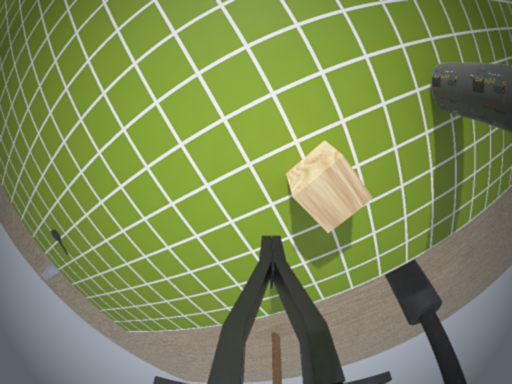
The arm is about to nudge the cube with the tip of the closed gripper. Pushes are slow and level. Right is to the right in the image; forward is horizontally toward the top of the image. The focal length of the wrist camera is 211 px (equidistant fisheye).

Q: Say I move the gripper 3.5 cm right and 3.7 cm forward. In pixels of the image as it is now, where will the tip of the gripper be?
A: (317, 207)

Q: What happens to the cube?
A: It slides along with almost no turn.

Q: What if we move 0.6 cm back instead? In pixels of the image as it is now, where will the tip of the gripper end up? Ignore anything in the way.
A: (270, 250)
